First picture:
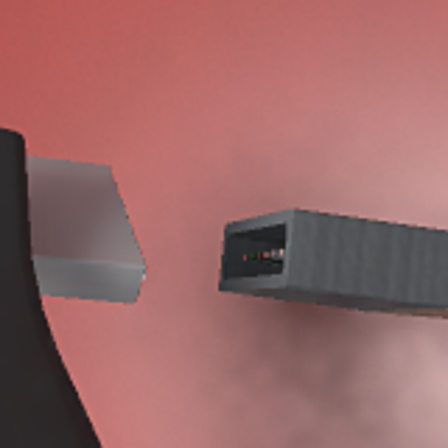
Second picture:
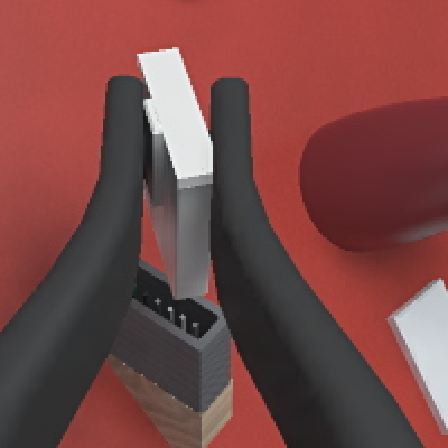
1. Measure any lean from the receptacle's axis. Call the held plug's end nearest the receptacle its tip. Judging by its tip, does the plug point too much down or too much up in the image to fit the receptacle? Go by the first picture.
up

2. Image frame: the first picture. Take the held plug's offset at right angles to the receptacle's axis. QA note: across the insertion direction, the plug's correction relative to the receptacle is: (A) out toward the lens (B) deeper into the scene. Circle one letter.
B

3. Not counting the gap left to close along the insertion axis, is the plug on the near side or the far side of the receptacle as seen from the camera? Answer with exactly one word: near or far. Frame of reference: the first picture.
near

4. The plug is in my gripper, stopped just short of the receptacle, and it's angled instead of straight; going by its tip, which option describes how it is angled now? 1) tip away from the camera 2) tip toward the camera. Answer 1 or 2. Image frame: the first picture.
1

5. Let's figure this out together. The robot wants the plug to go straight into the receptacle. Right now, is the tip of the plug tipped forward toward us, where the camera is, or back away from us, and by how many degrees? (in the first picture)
Back away from us, 5 degrees.
